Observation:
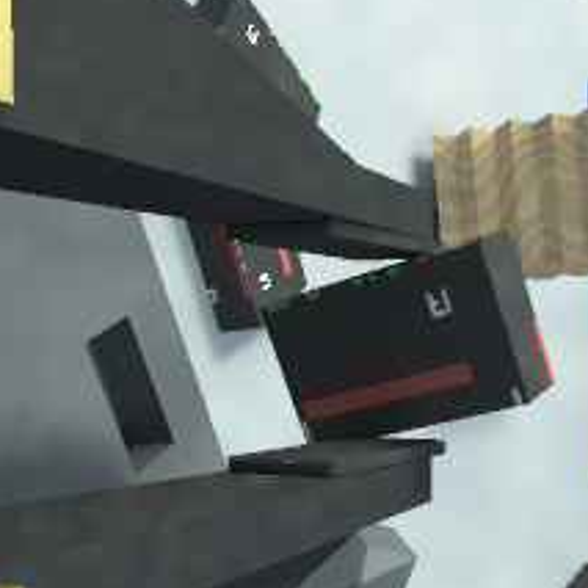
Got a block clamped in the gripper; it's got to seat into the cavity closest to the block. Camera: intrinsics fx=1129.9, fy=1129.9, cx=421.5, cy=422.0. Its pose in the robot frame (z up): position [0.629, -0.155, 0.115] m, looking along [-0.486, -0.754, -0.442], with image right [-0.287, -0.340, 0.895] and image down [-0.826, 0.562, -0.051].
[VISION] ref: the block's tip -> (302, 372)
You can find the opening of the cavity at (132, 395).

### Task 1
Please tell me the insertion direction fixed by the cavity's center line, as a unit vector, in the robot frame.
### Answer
[0.00, 0.00, -1.00]
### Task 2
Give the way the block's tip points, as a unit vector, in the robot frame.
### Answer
[-0.15, 0.02, -0.99]
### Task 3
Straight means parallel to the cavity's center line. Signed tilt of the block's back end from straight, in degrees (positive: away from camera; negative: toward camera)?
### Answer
-4°
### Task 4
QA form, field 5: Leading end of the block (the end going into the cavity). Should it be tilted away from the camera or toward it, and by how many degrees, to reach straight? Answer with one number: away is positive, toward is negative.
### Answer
-4°
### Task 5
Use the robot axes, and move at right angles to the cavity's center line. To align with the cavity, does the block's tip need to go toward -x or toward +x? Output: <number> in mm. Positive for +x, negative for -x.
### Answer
-0.1
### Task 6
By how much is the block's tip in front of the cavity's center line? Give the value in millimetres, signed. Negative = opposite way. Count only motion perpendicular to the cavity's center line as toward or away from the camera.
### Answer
-1.8
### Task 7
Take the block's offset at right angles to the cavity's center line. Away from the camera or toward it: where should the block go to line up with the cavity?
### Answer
Toward it
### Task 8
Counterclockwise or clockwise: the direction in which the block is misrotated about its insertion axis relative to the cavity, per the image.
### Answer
clockwise
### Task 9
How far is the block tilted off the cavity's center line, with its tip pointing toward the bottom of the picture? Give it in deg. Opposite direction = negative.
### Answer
8
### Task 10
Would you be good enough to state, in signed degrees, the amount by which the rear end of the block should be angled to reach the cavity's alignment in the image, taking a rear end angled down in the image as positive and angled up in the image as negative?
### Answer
+8°
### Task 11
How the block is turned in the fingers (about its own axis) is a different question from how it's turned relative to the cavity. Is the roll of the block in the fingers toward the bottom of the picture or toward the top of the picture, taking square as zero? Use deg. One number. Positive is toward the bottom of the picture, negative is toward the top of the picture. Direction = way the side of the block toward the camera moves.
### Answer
15
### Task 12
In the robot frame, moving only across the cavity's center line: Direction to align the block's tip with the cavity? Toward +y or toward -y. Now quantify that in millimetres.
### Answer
+y, 2.1 mm
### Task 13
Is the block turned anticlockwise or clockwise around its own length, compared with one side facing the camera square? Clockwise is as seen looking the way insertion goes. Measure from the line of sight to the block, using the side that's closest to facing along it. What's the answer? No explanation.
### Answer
Anticlockwise
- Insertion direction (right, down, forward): [-0.90, 0.05, 0.44]
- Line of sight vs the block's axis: 55 degrees
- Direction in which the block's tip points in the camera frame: [-0.85, 0.19, 0.50]
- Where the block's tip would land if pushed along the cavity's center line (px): (140, 385)
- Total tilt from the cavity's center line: 9 degrees
